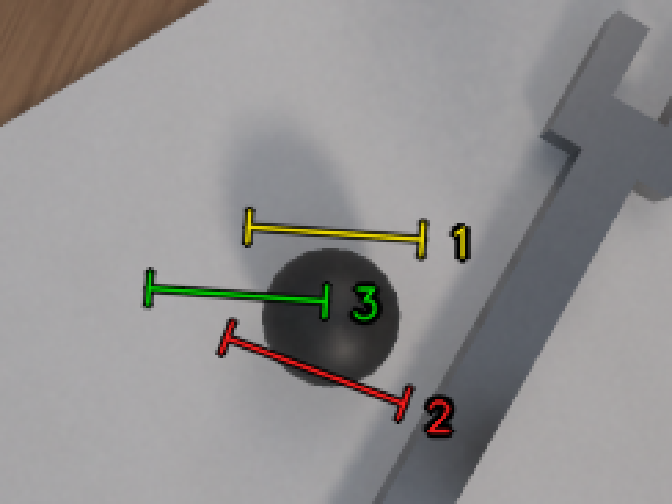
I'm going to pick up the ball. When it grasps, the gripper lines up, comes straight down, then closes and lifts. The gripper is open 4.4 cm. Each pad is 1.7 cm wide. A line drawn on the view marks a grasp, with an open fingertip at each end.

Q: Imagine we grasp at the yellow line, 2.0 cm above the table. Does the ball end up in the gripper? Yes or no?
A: No
